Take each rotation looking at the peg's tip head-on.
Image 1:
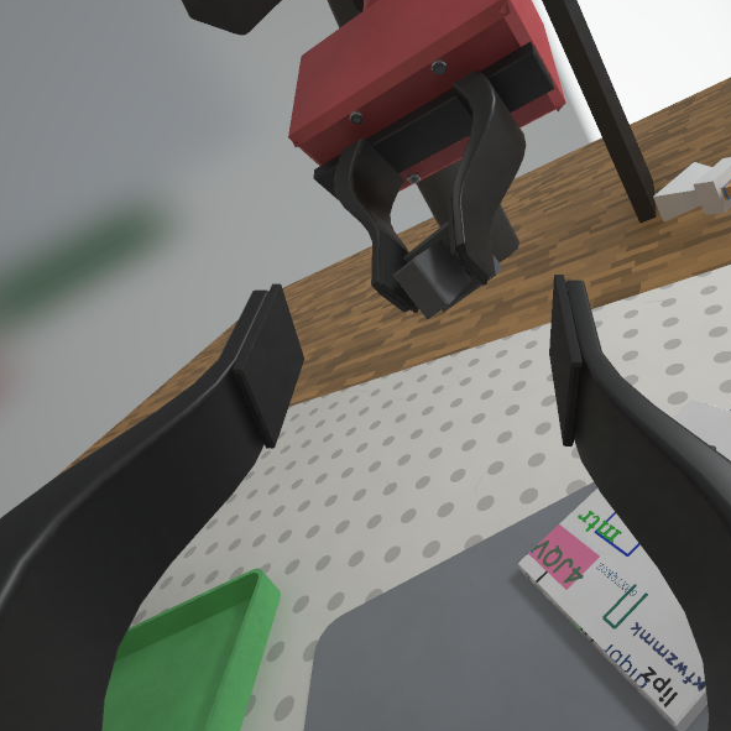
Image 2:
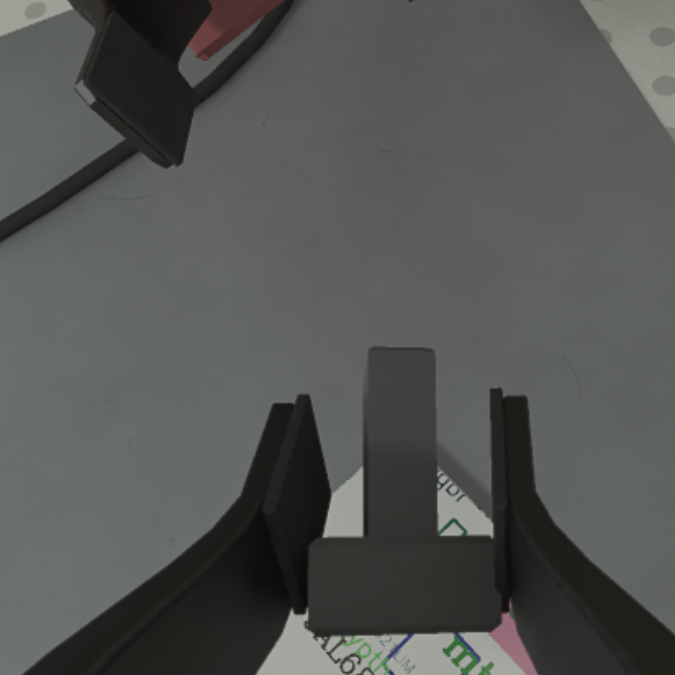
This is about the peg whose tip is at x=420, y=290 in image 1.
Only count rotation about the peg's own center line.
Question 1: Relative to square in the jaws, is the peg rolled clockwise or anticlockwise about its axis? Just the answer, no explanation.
anticlockwise
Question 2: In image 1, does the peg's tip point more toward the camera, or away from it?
toward
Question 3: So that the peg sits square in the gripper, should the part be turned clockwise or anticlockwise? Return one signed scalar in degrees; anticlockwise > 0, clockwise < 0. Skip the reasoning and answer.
-13
